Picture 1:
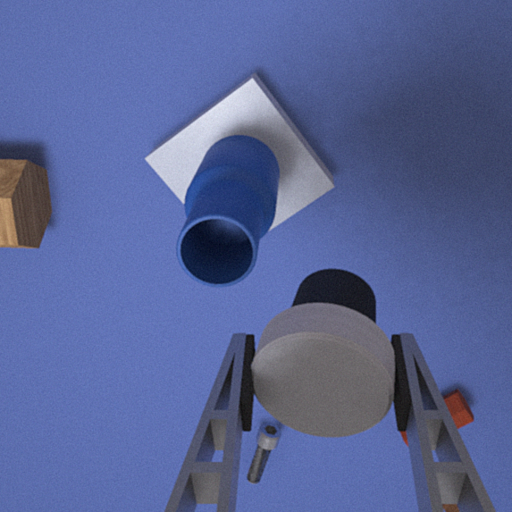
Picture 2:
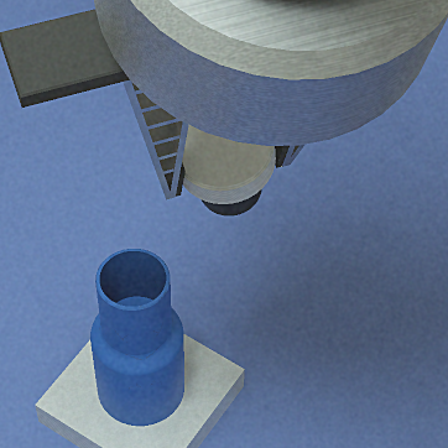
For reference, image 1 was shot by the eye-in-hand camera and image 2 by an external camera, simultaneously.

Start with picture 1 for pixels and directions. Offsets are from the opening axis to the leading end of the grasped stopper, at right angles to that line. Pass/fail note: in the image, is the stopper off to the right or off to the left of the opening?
Off to the right
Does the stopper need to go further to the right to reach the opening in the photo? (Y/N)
N
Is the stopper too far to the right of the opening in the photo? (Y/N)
Y
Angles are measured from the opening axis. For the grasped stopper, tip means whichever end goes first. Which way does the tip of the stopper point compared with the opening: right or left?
Right
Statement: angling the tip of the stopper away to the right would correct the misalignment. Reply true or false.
false
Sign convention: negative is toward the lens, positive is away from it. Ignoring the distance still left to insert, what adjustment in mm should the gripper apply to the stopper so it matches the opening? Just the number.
6
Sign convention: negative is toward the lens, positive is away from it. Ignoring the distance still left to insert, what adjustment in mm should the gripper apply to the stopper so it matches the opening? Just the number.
6
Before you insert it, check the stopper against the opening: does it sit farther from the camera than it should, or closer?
Closer
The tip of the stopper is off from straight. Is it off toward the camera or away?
toward
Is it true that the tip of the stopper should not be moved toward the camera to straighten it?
Yes
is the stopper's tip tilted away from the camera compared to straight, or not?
no
